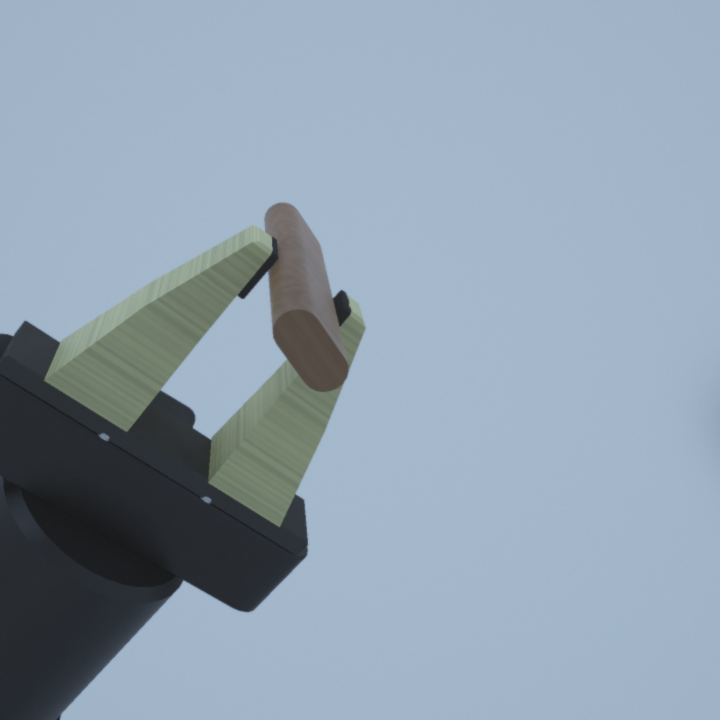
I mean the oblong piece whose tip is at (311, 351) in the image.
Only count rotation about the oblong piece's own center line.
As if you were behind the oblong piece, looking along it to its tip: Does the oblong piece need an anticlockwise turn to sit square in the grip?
No
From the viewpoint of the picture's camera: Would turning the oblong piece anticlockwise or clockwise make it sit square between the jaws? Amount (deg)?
Anticlockwise, 18°
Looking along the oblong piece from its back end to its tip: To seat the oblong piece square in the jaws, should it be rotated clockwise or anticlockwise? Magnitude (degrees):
Clockwise, 18°
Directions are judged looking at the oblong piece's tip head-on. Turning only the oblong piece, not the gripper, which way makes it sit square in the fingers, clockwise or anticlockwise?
Anticlockwise
